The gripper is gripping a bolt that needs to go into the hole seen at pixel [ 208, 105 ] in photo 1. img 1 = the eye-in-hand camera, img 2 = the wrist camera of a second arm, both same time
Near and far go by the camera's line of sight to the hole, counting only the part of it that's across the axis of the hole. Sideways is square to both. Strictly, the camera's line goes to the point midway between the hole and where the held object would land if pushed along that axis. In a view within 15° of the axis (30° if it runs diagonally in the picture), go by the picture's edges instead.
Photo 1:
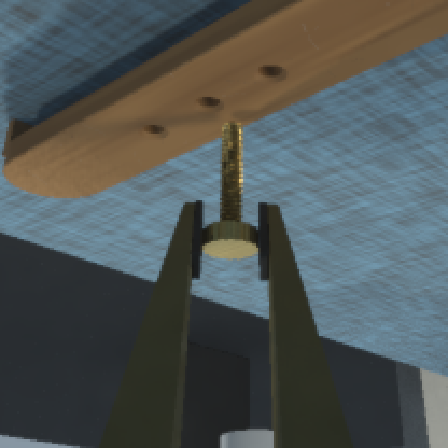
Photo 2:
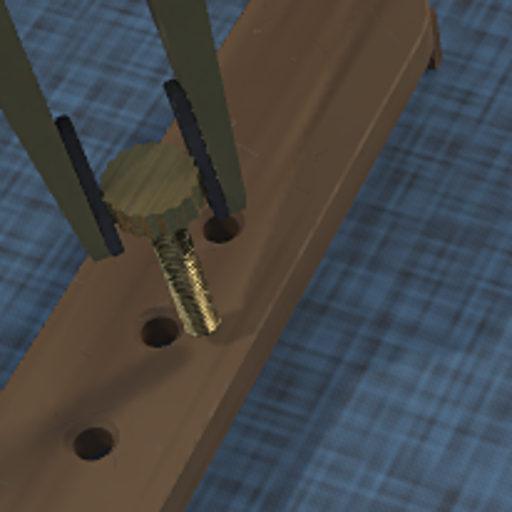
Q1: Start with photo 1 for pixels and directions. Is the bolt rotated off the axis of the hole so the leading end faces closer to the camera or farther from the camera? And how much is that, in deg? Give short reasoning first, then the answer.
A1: If it were straight, the bolt would be seen about 62° from end-on
It's seen about 62° from end-on
Its rear end leans 62 - 62 = 0°
Final answer: 0 degrees
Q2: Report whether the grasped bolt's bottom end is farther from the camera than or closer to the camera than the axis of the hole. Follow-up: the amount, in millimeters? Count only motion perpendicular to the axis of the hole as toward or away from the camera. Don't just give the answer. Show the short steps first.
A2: Photo 1: leading end at (232, 126), hole at (208, 105)
Photo 2: leading end at (202, 323), hole at (157, 327)
Let g be the gap along the axis, d the offset away from photo 1's camera, and s the offset to the right in photo 1
s ≈ 5.6 mm
In photo 1 it looks 4.7 mm out along the axis: 0.87 g + 0.49 d - 0.01 s = 4.7
In photo 2 it looks -1.5 mm out along the axis: 0.64 g - 0.77 d - 0.01 s = -1.5
Solving: g = 3.0 mm, d = 4.4 mm
Final answer: 4.4 mm farther
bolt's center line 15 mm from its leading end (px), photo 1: (231, 187)
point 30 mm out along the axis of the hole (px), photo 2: (97, 178)
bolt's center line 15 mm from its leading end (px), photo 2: (175, 252)
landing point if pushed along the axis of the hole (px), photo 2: (206, 337)
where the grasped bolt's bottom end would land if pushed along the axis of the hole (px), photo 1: (232, 115)
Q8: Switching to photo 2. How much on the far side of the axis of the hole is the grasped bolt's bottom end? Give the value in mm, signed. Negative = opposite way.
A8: -4.3
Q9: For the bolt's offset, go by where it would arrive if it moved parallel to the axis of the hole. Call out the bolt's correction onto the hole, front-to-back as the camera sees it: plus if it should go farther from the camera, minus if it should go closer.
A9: +4.3 mm
